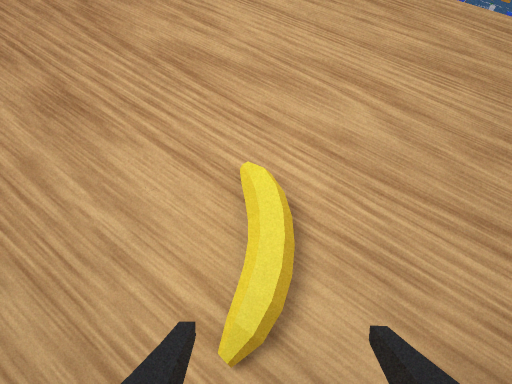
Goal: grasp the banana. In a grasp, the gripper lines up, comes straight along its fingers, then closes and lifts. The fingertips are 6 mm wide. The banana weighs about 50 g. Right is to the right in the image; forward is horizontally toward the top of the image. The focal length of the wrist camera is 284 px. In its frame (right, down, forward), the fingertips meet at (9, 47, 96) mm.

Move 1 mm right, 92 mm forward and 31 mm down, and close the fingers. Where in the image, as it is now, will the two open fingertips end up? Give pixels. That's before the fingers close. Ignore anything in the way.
(222, 165) and (320, 167)

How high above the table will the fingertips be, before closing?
39 mm

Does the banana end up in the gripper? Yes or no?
No

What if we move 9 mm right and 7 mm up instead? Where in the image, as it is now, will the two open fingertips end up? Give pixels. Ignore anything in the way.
(219, 326) and (404, 330)

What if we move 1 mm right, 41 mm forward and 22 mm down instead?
(213, 239) and (336, 242)

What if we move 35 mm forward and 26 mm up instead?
(193, 201) and (375, 205)

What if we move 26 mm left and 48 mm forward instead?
(147, 204) and (285, 207)

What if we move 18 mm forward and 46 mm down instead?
(214, 300) and (330, 303)

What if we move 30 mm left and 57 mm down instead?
(155, 341) and (271, 343)

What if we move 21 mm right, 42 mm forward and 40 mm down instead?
(256, 251) and (365, 254)
